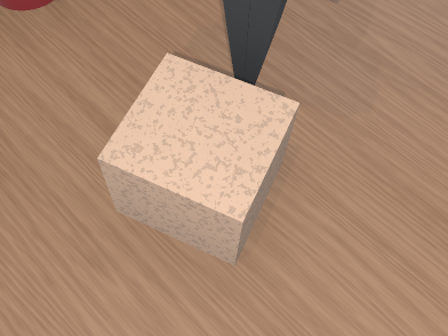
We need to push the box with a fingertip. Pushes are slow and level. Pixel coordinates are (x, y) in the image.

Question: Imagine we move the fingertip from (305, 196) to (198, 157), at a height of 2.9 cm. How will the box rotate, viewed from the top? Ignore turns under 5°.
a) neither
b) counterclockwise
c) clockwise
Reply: a
